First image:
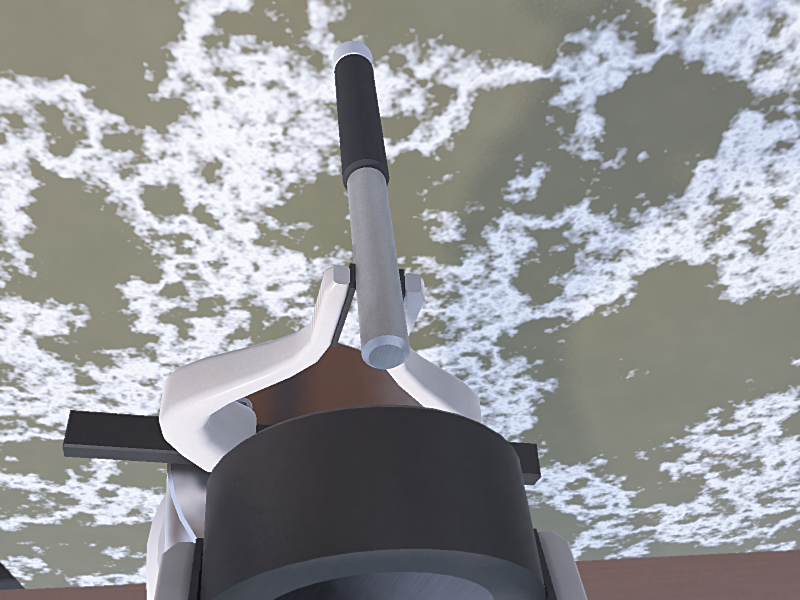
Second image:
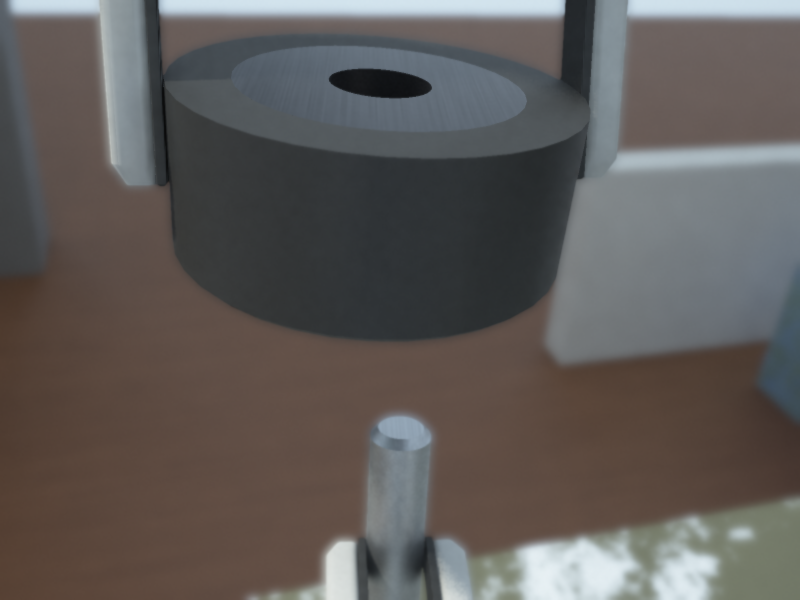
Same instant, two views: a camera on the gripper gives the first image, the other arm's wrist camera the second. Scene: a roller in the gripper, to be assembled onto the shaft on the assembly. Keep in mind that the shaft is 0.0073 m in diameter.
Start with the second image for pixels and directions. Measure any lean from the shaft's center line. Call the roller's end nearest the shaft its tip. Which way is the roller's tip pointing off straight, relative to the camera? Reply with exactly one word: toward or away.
away
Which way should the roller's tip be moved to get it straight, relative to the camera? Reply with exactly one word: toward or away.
toward
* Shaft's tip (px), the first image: (386, 357)
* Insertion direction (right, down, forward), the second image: [-0.05, 0.93, 0.37]
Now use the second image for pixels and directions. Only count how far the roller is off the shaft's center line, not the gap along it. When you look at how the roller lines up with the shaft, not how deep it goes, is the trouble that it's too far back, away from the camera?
No
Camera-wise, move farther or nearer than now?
Farther
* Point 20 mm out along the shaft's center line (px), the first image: (399, 469)
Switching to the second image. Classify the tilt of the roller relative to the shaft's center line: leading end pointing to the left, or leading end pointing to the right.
Left
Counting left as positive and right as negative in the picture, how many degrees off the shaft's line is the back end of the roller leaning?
-2°
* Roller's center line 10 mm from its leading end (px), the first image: (370, 559)
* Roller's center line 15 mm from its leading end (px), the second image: (379, 101)
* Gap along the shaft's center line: 22.2 mm
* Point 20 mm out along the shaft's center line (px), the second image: (410, 262)
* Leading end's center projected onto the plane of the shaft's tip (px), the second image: (361, 428)
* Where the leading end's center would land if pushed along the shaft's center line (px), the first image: (355, 356)
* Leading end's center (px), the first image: (365, 483)
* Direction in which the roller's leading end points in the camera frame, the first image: [-0.09, -0.78, 0.62]
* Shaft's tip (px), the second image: (401, 427)
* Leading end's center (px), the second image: (368, 243)
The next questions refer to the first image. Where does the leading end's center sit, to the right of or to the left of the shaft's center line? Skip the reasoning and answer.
Left
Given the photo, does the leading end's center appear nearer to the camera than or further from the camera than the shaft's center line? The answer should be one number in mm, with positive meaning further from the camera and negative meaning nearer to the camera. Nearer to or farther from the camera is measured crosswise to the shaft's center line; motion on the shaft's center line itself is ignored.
-0.8
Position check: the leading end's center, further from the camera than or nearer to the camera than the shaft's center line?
Nearer
